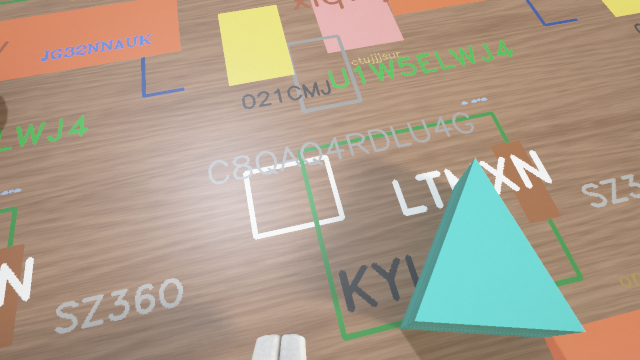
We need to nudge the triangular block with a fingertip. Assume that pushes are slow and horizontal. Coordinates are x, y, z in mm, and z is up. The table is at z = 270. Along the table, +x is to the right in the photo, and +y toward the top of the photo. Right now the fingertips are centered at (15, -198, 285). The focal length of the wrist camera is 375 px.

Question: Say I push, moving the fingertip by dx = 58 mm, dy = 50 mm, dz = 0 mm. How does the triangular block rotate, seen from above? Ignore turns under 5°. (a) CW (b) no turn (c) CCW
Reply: a

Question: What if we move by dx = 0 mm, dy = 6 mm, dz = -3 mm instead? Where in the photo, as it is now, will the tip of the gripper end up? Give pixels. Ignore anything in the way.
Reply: (283, 321)

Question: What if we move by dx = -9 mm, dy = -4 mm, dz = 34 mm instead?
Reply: (211, 358)

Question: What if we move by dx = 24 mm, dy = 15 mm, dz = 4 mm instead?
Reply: (372, 283)

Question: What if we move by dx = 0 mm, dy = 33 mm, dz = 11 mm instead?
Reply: (283, 211)

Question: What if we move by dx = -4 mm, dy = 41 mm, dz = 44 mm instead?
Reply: (249, 117)
